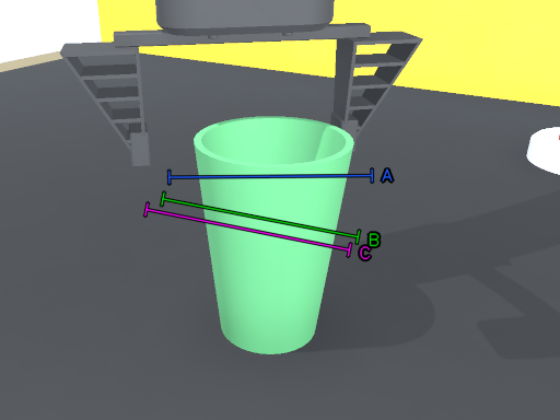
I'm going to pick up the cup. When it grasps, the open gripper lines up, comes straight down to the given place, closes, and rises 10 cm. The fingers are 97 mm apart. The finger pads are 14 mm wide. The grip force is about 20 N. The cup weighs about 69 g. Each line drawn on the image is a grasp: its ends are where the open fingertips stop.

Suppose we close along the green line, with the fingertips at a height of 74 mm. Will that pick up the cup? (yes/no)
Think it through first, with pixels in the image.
Open fingertips: [162, 198] and [358, 237]
Way in: clear.
The fingers overlap it by 31 mm from their tips.
Width at the pads: 65 mm
Once gripped, the pads press on it about 20° from head-on.
Weight: about 69 g
Center of mass: [270, 242], 21 mm horizontally from the middle of where it's gripped
The pads can hold that.
Answer: yes
